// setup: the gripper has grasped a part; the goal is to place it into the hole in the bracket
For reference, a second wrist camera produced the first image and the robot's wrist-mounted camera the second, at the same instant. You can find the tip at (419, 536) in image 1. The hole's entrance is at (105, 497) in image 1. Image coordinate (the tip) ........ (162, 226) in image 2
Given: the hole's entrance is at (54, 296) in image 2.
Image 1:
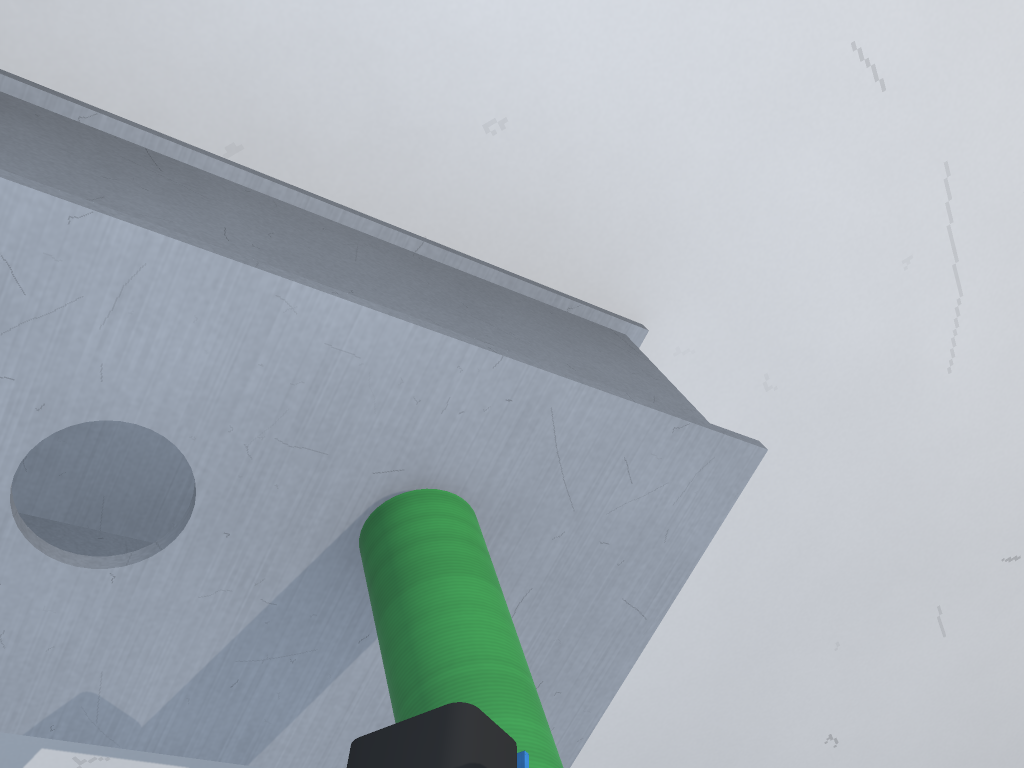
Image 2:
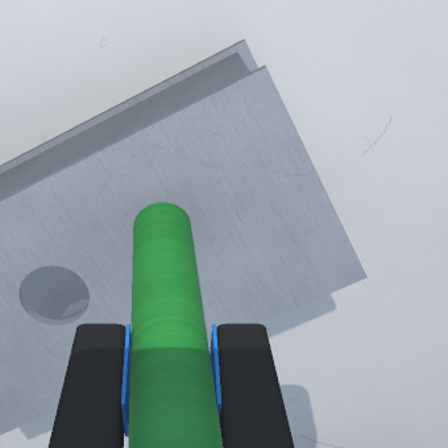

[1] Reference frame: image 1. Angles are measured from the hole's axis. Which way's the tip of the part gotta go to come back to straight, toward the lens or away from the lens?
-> Away

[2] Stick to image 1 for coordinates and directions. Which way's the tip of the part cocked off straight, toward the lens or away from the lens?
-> Toward

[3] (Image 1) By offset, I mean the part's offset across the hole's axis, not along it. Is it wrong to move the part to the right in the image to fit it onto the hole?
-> Yes

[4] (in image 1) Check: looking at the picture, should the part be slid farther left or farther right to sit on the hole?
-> Farther left

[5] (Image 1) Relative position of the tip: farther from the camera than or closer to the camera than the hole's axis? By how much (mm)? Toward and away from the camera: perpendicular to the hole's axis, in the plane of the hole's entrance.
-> 15 mm farther

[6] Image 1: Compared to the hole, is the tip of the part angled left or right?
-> Right.

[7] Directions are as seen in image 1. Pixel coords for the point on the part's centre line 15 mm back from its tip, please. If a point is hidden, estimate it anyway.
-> (444, 626)

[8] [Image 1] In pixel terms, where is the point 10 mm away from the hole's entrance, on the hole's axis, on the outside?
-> (105, 550)

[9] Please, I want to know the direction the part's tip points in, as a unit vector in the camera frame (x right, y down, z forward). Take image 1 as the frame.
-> [-0.25, -0.54, 0.80]

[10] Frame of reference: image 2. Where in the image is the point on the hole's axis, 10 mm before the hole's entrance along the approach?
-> (46, 320)

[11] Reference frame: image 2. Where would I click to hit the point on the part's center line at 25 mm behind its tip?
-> (166, 295)

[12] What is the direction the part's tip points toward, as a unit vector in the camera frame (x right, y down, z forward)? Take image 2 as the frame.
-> [-0.05, -0.42, 0.91]

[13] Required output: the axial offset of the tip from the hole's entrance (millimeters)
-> 1

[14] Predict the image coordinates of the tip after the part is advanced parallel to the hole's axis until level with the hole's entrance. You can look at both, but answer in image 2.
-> (162, 224)

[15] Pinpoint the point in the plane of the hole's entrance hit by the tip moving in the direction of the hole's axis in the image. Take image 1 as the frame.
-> (417, 531)

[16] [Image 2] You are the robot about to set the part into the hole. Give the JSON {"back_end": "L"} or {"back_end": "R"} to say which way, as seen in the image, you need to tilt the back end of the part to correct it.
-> {"back_end": "L"}

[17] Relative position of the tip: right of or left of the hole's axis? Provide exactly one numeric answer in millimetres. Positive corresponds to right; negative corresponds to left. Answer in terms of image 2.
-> 24

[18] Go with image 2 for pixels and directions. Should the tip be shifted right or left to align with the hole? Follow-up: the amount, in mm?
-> 24 mm left

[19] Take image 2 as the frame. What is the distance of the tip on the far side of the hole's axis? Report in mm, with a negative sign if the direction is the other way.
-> -27
